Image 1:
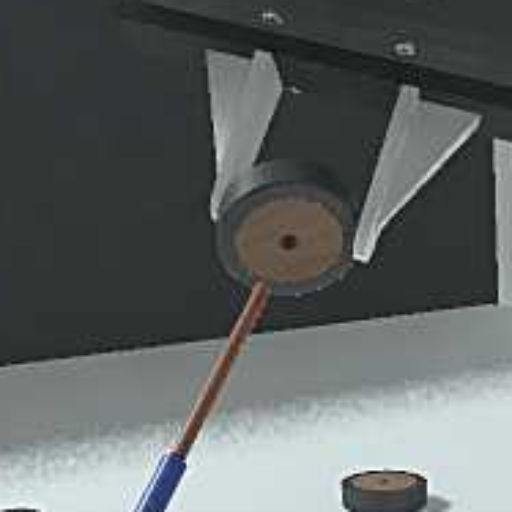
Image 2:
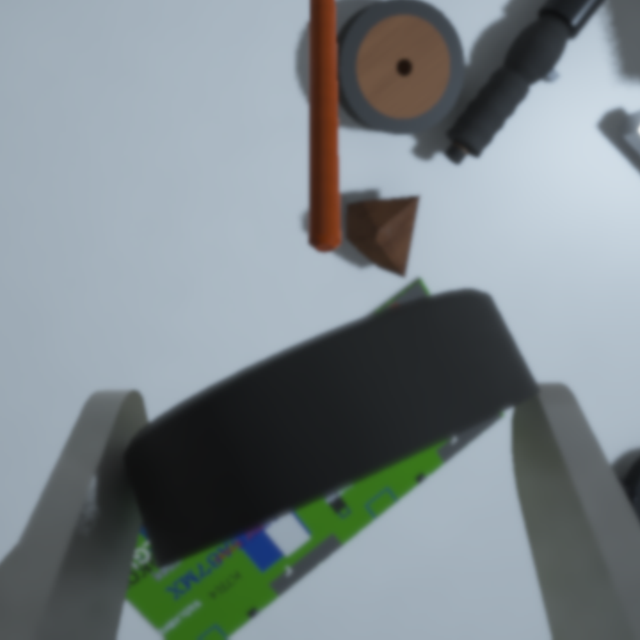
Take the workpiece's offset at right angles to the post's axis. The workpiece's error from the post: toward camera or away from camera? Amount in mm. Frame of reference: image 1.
Toward camera, 2.0 mm.
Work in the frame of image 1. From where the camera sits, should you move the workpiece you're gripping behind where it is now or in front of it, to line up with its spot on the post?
Behind
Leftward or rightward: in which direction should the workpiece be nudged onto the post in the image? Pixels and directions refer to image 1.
Leftward
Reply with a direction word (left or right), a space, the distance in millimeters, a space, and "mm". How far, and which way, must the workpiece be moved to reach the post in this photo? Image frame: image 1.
left 0.6 mm
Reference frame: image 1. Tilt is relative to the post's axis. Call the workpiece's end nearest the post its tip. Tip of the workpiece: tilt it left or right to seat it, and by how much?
Left by 18°
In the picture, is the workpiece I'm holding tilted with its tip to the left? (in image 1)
No
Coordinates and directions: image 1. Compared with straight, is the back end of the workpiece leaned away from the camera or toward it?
Away from the camera
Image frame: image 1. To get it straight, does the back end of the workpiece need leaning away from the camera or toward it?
Toward the camera
